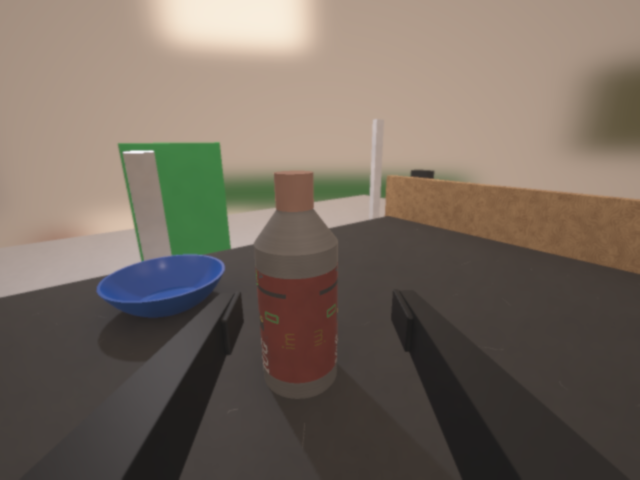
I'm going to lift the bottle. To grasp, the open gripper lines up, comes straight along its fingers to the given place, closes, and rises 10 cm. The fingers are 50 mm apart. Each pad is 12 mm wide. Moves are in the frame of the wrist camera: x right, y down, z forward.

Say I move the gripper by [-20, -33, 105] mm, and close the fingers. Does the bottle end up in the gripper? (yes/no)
no

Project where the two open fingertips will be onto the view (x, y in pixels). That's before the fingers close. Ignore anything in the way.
[252, 224] and [326, 223]
